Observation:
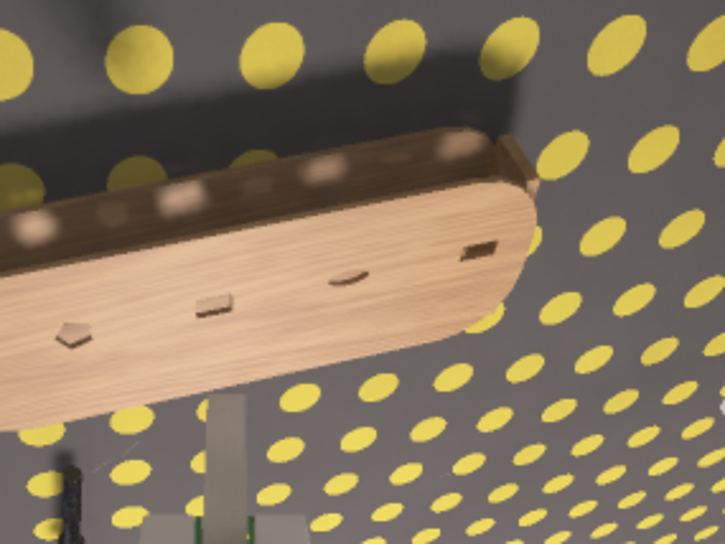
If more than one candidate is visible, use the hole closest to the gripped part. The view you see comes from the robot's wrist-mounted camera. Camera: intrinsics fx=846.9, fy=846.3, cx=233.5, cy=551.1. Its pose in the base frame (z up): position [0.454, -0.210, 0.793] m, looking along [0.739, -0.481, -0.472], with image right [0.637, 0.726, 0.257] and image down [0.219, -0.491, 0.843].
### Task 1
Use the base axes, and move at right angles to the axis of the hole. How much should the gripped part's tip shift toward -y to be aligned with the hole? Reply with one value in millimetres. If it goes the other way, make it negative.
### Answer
-3

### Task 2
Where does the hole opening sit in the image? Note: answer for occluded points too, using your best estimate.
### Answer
(214, 306)

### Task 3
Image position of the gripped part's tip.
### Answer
(226, 401)

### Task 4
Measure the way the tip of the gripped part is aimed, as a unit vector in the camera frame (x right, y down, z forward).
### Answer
[0.00, -0.75, 0.66]

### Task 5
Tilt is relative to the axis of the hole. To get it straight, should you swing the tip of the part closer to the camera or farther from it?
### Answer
closer

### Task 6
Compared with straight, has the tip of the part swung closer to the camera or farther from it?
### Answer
farther

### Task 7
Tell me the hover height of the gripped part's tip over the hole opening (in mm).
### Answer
26 mm

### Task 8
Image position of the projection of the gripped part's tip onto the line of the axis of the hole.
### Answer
(245, 396)

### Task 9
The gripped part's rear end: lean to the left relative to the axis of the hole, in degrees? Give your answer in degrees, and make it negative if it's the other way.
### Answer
12

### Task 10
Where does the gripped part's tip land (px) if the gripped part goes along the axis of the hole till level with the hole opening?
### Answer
(195, 310)

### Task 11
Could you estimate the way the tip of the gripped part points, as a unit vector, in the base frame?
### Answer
[0.32, 0.05, -0.95]

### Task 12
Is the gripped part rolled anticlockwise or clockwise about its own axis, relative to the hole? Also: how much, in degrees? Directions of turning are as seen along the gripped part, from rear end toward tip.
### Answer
clockwise, 3°

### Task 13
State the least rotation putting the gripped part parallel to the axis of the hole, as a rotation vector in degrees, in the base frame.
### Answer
[-3, 19, 0]
